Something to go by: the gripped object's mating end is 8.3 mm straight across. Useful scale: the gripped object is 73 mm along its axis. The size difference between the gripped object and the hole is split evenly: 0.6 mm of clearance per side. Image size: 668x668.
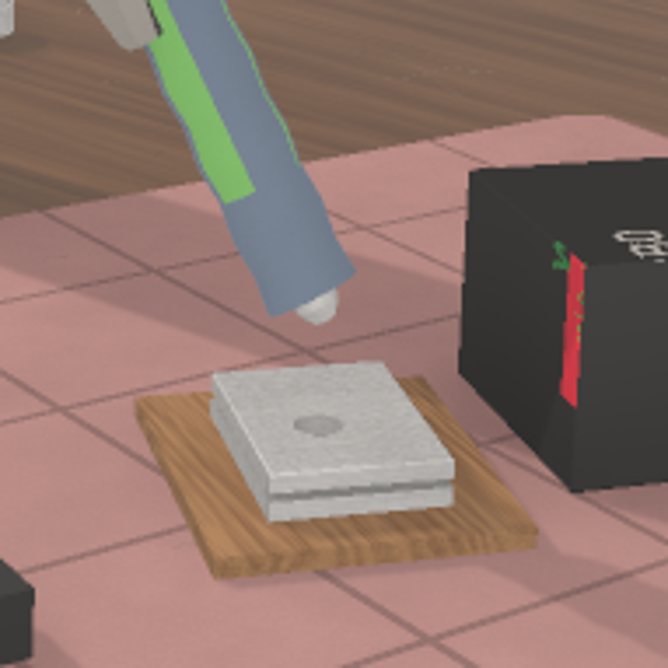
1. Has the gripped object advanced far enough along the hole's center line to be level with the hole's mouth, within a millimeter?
no
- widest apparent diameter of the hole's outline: 52 px
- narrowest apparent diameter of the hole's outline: 20 px
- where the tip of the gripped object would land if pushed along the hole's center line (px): [319, 424]
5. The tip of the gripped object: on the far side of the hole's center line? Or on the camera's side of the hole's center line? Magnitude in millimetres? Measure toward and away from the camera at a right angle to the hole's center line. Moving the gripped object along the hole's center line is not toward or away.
0.0 mm
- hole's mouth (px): [318, 424]
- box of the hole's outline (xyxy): [293, 414, 344, 434]
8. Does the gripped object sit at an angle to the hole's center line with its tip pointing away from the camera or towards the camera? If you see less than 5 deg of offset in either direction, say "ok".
towards
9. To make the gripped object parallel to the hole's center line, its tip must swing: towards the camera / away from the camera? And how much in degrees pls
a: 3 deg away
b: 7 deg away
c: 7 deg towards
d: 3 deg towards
b
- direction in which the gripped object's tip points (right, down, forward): [0.41, 0.91, 0.08]
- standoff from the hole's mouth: 20.3 mm
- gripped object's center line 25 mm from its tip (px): [266, 196]
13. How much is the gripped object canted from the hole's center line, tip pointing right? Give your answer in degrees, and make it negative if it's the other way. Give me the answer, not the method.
+28
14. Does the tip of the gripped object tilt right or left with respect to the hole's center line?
right
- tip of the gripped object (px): [324, 319]
